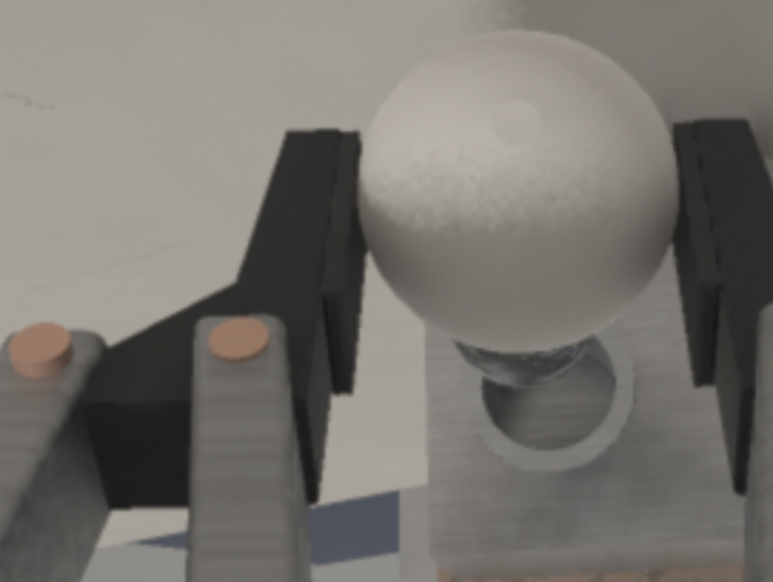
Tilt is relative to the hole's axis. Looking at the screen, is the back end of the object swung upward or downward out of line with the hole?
upward

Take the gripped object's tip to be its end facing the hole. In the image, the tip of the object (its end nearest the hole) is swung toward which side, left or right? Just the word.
left

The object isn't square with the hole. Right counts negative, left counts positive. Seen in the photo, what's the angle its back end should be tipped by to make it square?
6°
